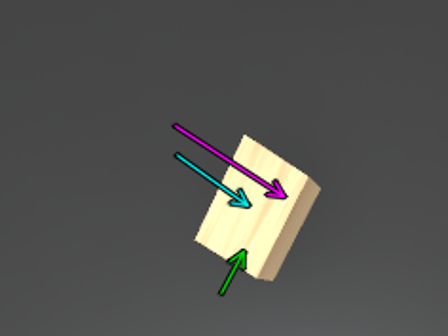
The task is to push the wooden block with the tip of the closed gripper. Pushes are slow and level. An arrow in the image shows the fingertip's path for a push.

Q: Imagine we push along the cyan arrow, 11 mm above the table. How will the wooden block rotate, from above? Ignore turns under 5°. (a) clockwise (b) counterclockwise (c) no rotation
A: c
